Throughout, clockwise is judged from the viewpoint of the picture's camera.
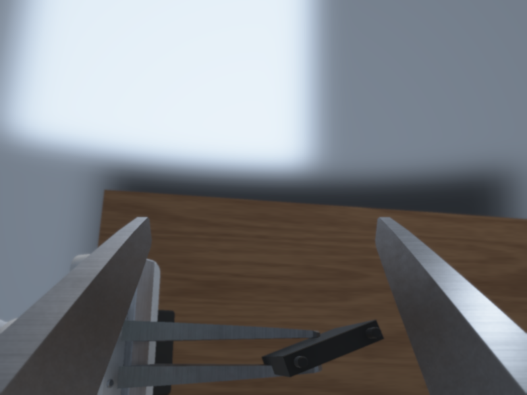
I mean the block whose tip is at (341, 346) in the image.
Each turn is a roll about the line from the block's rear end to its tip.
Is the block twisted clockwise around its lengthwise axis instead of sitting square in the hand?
No
